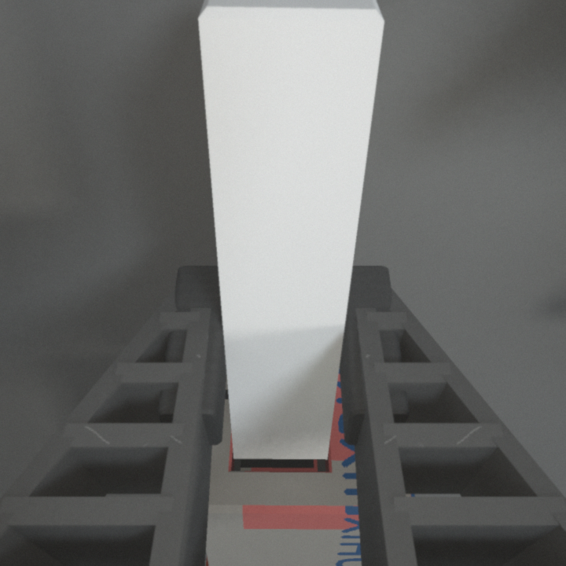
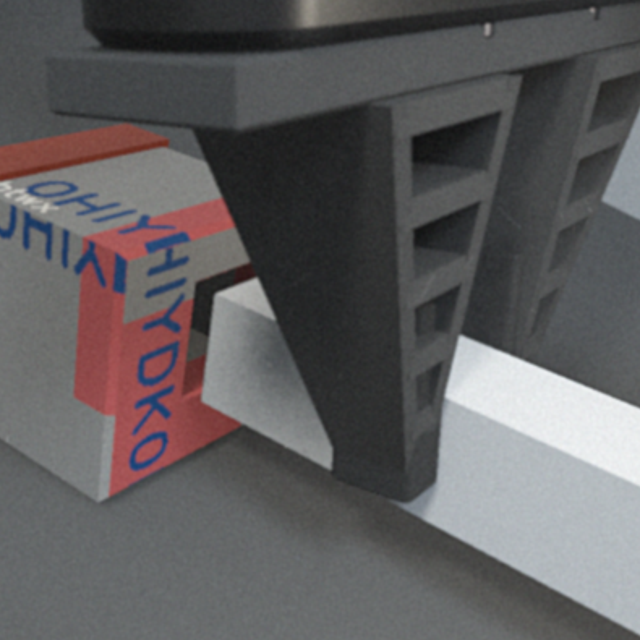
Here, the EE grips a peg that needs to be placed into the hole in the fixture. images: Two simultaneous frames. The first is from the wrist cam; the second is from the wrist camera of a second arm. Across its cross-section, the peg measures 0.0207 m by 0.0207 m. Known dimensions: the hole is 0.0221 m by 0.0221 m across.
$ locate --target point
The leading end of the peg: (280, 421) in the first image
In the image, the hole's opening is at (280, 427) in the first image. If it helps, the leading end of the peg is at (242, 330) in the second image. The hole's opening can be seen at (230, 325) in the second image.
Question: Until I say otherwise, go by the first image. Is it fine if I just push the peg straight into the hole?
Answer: Yes. It's lined up and straight, so guide it straight in.
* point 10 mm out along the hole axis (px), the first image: (280, 402)
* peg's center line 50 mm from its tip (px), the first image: (284, 258)
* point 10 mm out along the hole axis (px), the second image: (274, 346)
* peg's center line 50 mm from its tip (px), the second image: (499, 451)
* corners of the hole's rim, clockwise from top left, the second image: (197, 283), (276, 254), (259, 362), (183, 398)
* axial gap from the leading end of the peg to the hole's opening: 3 mm
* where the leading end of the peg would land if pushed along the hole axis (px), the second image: (230, 325)
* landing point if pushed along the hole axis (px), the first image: (280, 427)
